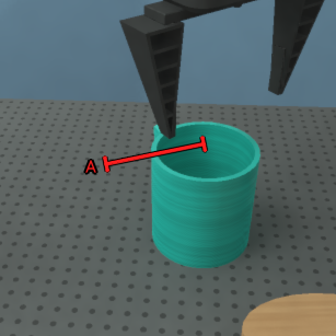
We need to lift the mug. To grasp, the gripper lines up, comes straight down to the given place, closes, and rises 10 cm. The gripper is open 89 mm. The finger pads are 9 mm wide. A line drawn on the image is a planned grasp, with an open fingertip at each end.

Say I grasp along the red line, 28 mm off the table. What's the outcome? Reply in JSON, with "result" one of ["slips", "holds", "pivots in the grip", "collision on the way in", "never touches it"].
{"result": "never touches it"}
